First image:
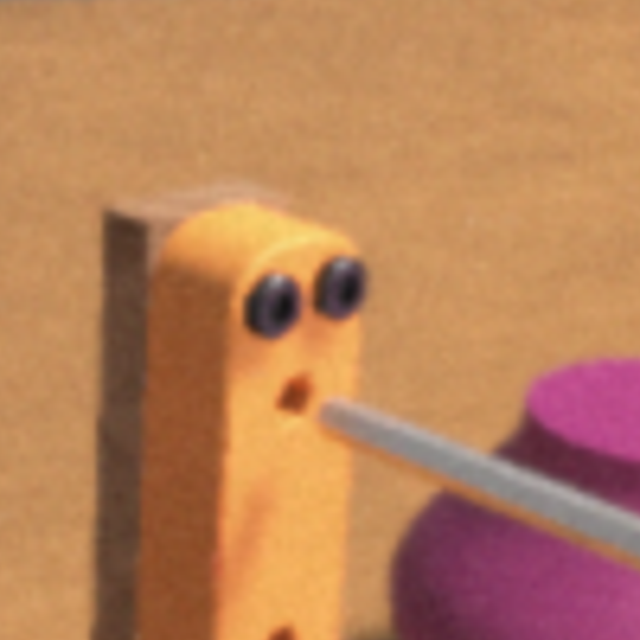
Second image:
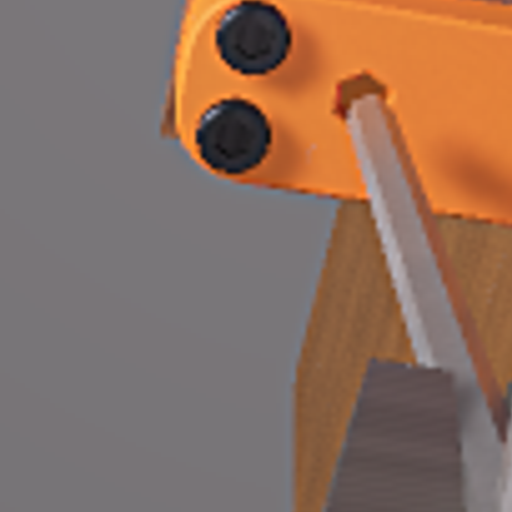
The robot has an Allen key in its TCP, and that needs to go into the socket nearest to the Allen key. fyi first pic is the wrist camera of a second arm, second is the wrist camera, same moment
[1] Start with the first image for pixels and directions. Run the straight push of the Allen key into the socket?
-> Yes. It's lined up and straight, so slide it straight in.
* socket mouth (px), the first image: (296, 399)
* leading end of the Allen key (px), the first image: (327, 414)
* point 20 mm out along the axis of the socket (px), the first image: (455, 465)
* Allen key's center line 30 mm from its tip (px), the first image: (582, 520)
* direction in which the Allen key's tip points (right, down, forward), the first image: [-0.74, -0.27, 0.62]
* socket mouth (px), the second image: (363, 102)
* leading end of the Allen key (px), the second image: (369, 115)
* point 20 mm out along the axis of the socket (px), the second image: (384, 169)
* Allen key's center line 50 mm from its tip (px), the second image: (441, 327)
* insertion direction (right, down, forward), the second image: [-0.12, -0.11, 0.99]
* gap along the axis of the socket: 4 mm
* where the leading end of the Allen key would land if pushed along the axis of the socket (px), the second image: (365, 102)
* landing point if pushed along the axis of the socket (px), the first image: (296, 401)
